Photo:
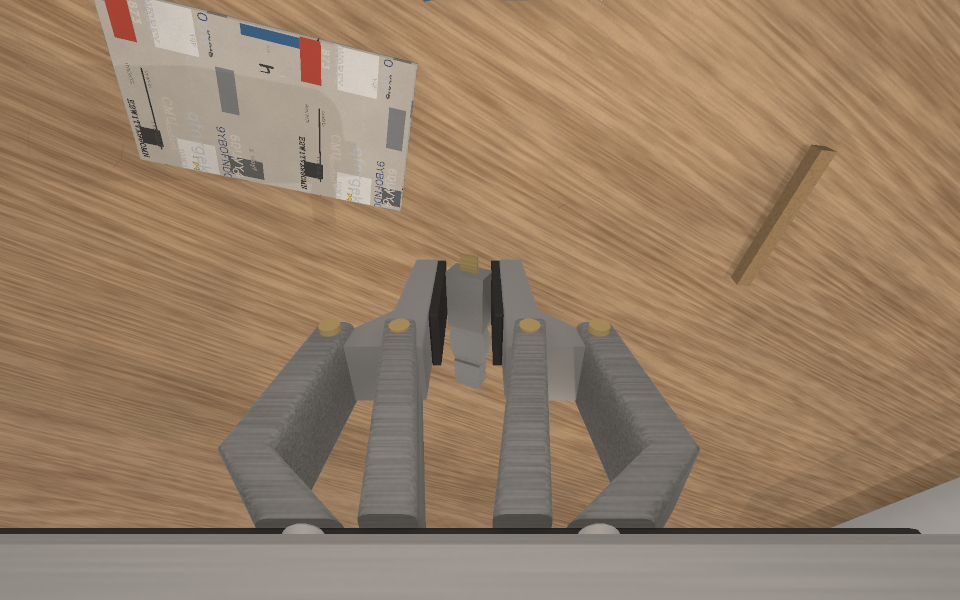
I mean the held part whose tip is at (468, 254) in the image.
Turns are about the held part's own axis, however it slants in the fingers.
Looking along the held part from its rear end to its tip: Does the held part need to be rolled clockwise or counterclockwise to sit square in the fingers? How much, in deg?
25 deg clockwise
